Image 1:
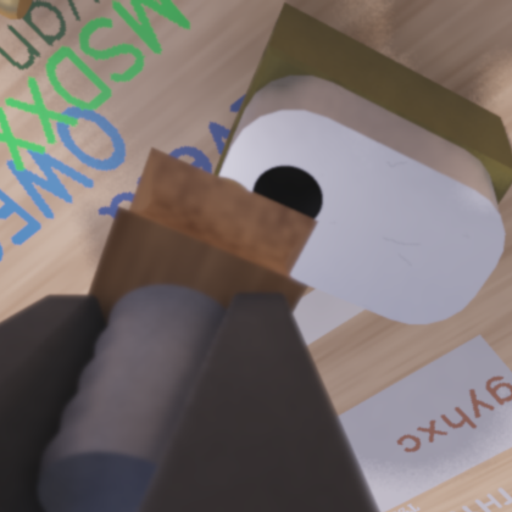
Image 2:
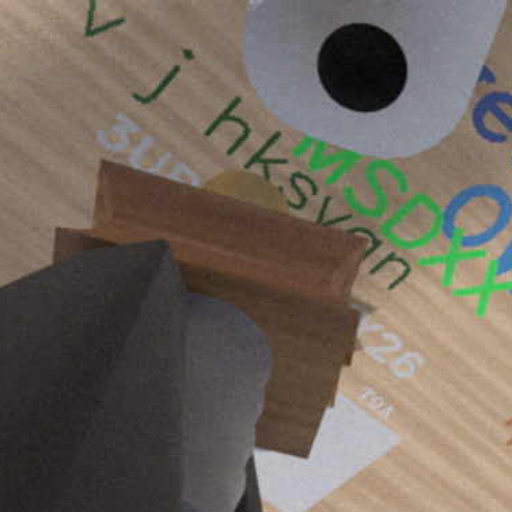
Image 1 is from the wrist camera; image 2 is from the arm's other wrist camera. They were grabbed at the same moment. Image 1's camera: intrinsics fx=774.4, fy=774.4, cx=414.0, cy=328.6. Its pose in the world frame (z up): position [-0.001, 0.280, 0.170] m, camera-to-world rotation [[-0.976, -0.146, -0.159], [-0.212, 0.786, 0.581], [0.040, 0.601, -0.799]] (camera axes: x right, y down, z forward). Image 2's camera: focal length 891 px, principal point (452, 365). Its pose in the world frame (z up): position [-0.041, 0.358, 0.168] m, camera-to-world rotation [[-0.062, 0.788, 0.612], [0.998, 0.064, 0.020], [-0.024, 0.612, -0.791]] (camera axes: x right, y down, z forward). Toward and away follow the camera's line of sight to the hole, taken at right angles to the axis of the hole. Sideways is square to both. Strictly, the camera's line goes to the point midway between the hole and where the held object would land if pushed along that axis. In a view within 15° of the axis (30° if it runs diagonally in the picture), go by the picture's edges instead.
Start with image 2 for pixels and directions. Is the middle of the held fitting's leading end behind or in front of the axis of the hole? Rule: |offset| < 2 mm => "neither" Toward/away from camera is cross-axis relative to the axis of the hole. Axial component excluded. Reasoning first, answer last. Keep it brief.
Image 2: tip at (245, 207), hole at (362, 69)
Image 1: tip at (222, 207), hole at (287, 197)
Let g be the gap along the axis, d the offset away from image 2's camera, and s the offset to the right in image 2
s ≈ -7.5 mm
In image 2 it looks 19.2 mm out along the axis: 0.35 g + 0.93 d + 0.08 s = 19.2
In image 1 it looks 3.1 mm out along the axis: 0.47 g - 0.27 d + 0.84 s = 3.1
Solving: g = 26.5 mm, d = 11.3 mm
=> Behind
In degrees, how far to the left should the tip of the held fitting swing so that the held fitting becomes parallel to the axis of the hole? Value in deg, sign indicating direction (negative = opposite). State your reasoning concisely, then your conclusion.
Tip at (245, 207)
30 mm back along its center line: (190, 368)
If it were straight, that would be at (176, 362)
The difference has a component of 14.7 px to the right
At about 11.43 px/mm, that's 14.7 / 11.43 = 1.3 mm
Its back end leans asin(1.3 / 30) = 2° that way, so its tip points to the left
=> -2
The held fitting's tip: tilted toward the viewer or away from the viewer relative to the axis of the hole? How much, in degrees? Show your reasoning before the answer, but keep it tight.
Tip at (245, 207)
30 mm back along its center line: (190, 368)
If it were straight, that would be at (176, 362)
The difference has a component of 0.7 px away from the viewer
At about 8.28 px/mm, that's 0.7 / 8.28 = 0.1 mm
Its back end leans asin(0.1 / 30) = 0° that way
=> 0°
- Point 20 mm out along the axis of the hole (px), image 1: (276, 258)
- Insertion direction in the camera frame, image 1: [-0.04, -0.60, 0.80]
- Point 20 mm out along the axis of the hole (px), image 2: (344, 128)
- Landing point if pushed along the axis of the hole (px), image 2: (284, 118)
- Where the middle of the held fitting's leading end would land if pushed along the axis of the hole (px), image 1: (247, 130)
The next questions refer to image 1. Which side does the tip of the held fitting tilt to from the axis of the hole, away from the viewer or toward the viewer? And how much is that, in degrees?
Toward, 2°
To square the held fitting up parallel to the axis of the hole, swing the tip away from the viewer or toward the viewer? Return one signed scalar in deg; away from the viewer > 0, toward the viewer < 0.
2
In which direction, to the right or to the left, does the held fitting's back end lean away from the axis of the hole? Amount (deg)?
Left, 1°
